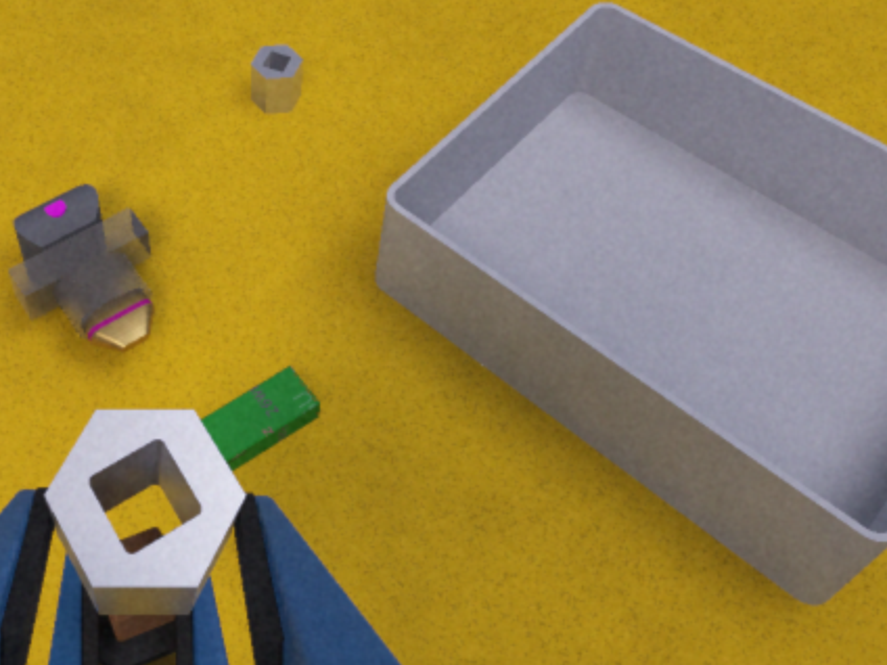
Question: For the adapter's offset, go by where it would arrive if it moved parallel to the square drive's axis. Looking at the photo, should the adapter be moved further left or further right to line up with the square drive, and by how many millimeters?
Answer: Further left, 0.9 mm

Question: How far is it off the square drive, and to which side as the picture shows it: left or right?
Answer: 0.9 mm to the right

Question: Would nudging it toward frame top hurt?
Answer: Yes

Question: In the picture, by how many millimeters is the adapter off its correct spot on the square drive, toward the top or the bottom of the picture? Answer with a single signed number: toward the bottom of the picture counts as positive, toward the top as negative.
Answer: -4.5 mm

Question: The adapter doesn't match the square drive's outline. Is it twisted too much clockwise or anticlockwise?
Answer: anticlockwise

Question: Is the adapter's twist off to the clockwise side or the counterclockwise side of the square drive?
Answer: counterclockwise

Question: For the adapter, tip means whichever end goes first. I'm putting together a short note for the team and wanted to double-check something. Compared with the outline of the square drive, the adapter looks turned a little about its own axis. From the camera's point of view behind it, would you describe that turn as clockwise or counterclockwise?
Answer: Counterclockwise
